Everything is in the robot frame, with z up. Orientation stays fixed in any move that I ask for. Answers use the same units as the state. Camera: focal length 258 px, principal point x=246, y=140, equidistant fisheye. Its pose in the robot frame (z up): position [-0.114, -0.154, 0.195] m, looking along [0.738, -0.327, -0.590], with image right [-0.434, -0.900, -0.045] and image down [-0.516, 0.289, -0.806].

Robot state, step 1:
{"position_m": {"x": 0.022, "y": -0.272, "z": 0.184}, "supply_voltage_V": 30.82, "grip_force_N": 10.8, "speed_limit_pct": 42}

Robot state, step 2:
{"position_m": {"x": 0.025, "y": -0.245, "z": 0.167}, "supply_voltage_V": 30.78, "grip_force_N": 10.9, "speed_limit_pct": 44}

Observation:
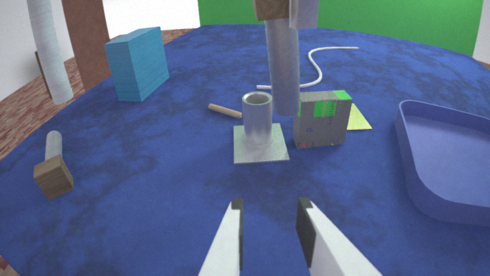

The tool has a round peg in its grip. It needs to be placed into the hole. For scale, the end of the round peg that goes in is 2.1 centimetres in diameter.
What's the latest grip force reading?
10.9 N
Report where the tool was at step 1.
{"x": 0.022, "y": -0.272, "z": 0.184}
